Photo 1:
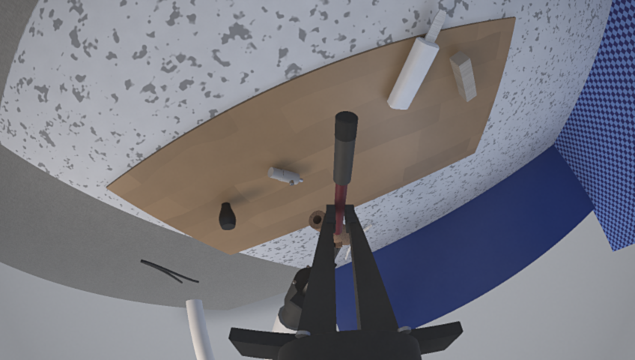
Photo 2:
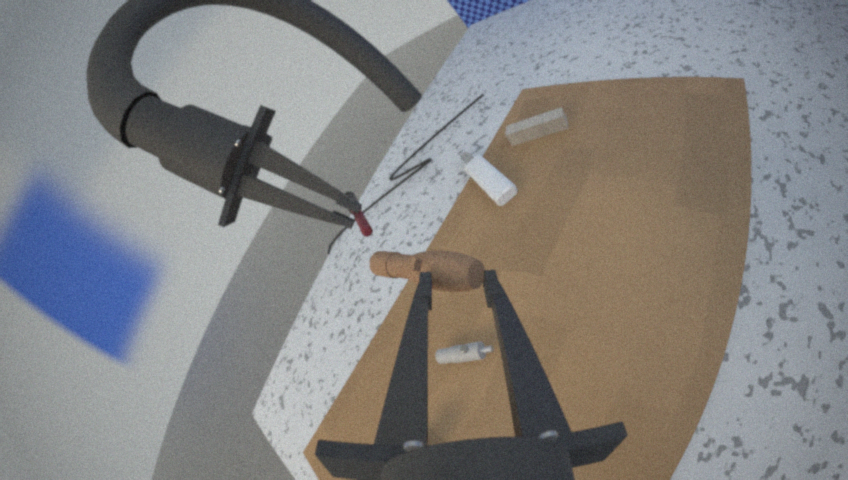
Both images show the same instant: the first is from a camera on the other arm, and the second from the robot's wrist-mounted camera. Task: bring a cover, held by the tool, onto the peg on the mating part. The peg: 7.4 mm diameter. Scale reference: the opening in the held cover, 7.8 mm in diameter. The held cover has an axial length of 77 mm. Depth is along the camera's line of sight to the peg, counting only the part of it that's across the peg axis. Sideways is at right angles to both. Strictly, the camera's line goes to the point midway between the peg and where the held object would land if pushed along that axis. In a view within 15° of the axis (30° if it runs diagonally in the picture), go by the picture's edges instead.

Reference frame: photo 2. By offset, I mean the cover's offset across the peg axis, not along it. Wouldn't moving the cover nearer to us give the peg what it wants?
Yes
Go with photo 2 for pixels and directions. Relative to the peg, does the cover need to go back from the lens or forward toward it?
Forward toward the lens, 21.1 mm.
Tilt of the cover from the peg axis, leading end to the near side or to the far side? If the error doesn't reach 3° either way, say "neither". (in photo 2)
far side
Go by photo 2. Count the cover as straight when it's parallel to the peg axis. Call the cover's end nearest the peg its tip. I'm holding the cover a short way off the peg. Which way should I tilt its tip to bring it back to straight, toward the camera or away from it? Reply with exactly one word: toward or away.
toward
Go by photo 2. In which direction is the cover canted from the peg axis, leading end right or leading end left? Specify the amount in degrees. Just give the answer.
30° left
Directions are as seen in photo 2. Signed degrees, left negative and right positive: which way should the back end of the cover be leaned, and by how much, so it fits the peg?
-30°
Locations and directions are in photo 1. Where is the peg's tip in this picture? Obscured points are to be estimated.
(337, 231)
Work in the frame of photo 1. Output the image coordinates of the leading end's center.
(317, 219)
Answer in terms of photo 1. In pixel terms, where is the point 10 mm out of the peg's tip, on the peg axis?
(336, 238)
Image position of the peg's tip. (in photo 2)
(367, 231)
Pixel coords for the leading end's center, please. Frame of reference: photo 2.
(379, 263)
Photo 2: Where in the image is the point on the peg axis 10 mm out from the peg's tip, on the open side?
(370, 237)
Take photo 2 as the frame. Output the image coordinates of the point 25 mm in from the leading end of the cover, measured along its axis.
(404, 266)
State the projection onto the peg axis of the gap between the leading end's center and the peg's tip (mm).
4.4
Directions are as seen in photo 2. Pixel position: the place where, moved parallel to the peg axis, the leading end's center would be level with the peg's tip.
(377, 260)
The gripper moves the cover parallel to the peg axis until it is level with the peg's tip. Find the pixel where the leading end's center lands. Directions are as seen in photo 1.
(317, 216)
